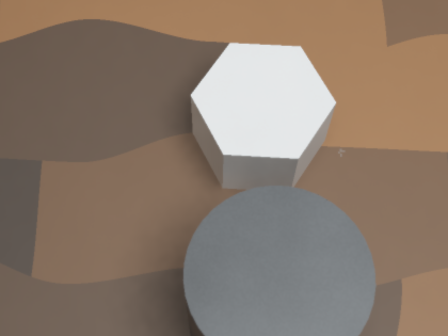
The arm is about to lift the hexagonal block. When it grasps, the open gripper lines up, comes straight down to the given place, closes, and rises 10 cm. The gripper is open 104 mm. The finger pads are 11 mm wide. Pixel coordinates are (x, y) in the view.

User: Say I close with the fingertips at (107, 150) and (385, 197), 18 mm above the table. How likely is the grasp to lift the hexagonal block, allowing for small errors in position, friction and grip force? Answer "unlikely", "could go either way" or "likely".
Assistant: could go either way
